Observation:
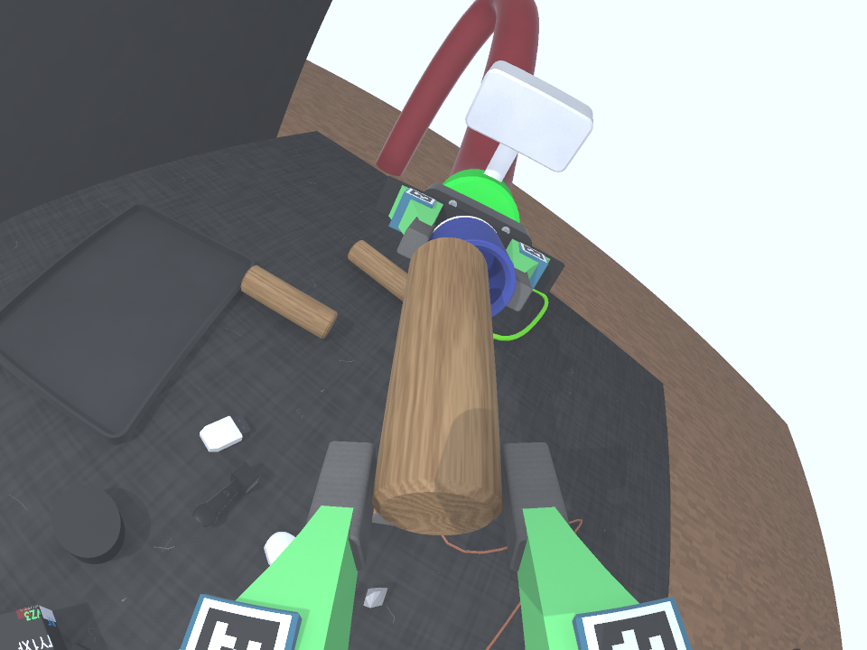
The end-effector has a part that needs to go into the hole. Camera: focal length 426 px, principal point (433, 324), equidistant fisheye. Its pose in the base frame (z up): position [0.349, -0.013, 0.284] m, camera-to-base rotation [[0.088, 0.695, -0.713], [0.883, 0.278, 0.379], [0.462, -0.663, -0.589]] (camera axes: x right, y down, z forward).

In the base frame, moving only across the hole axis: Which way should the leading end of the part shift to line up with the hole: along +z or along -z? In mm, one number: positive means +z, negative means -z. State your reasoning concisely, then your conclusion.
Move right ≈ 7.6 mm, along [0.01, 0.78, 0.63]
Move farther from the camera ≈ 13.9 mm, along [0.26, 0.61, -0.75]
z: 7.6 × 0.63 + 13.9 × -0.75 = -5.6 mm
Final answer: -5.6
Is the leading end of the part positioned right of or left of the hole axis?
left
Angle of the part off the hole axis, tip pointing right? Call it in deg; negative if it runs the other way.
7
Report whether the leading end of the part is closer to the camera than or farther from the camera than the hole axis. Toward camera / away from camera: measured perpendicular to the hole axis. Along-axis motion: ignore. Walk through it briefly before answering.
Tip at (448, 268), hole at (471, 283)
Gap along the axis ≈ 13.2 mm
Pushed straight in, it lands at (446, 255)
Its miss has a component of 32.0 px closer to the camera
Scale that way ≈ 2.31 px/mm
Offset = 32.0 / 2.31 = 13.9 mm
Final answer: closer
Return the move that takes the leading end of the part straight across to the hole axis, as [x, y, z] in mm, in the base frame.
[3.7, 14.3, -5.6]
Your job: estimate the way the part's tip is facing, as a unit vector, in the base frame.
[-0.99, 0.14, 0.02]
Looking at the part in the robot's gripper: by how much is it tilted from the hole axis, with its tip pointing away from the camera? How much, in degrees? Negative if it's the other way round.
-11
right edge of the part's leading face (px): (481, 263)
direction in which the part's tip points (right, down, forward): [0.05, -0.66, 0.75]
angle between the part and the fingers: 15°
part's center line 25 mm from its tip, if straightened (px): (452, 298)
